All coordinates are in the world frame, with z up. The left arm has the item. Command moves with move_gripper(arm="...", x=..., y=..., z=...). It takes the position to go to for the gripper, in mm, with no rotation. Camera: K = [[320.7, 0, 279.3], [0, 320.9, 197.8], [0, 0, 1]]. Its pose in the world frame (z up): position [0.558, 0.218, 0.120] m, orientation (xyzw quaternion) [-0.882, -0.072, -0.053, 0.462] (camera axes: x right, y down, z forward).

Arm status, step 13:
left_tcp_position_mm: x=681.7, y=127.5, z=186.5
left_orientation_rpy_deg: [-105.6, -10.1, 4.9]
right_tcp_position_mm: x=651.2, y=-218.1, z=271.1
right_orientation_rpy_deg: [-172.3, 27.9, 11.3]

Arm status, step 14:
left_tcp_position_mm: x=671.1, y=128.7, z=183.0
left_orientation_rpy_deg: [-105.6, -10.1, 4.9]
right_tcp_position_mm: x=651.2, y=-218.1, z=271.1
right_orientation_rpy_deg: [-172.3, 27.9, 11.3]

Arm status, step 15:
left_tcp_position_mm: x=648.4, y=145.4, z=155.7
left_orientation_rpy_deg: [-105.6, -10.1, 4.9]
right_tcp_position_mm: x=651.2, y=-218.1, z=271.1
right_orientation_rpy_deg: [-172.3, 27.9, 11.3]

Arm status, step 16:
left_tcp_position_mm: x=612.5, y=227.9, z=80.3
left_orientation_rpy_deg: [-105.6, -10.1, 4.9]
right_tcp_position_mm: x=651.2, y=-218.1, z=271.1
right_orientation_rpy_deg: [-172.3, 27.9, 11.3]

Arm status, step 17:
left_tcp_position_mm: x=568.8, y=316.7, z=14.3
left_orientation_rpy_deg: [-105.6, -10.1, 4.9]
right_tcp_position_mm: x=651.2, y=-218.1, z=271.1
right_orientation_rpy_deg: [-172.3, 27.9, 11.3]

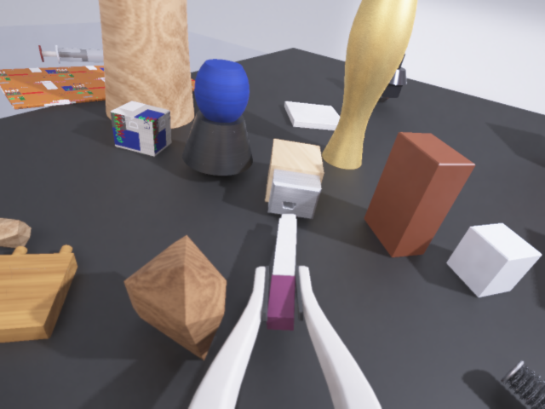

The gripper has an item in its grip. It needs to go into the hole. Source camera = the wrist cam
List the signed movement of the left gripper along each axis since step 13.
x=-112.9, y=189.2, z=-172.2
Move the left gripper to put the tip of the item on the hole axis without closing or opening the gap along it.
move_gripper(arm="left", x=568.8, y=316.7, z=14.5)
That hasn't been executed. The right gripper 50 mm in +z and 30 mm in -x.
move_gripper(arm="right", x=621.2, y=-218.1, z=321.1)
